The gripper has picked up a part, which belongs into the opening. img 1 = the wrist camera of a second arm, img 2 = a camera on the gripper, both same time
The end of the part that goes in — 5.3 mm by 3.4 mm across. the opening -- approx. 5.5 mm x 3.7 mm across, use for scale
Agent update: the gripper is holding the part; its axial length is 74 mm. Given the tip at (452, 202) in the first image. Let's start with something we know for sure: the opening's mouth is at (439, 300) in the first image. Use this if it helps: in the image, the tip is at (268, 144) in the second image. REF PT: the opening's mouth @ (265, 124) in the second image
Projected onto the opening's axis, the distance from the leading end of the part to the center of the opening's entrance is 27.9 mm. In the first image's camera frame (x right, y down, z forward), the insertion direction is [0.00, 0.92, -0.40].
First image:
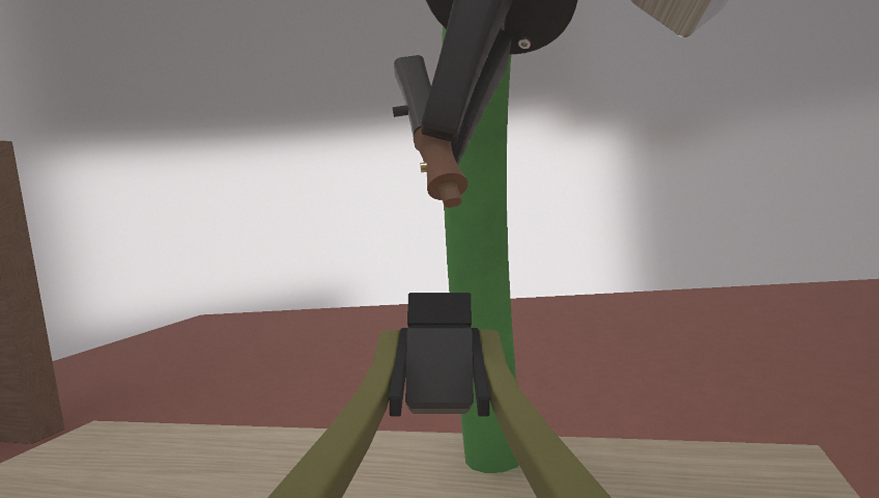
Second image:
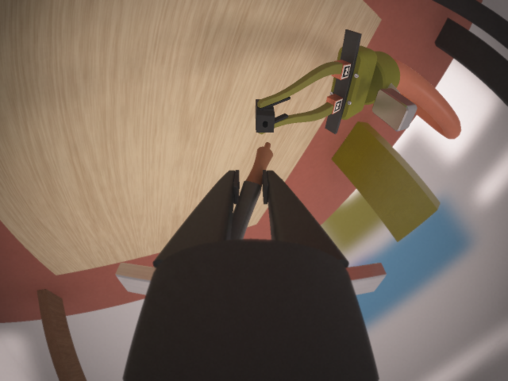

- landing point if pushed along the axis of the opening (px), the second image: (265, 120)
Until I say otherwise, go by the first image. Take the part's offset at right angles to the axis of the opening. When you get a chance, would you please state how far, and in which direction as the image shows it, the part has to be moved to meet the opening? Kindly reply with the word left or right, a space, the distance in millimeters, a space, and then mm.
left 3.6 mm
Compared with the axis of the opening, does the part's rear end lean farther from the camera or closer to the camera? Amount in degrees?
19 degrees farther
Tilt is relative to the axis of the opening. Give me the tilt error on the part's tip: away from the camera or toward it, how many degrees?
Toward the camera, 19°
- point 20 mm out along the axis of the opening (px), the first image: (439, 228)
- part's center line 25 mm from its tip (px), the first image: (435, 148)
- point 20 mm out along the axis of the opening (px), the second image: (266, 141)
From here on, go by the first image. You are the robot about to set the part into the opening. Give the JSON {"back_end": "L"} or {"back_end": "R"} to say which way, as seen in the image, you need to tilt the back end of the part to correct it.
{"back_end": "R"}
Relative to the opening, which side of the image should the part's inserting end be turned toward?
Left
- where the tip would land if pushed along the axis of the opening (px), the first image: (453, 300)
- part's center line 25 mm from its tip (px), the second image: (255, 178)
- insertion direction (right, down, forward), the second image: [0.00, -0.75, 0.66]
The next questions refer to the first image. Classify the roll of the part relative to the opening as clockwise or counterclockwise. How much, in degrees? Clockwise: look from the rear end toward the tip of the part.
0 degrees
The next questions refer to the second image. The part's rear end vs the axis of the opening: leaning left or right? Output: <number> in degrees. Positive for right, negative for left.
-20
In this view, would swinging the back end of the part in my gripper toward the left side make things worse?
Yes
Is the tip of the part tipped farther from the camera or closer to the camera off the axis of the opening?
closer
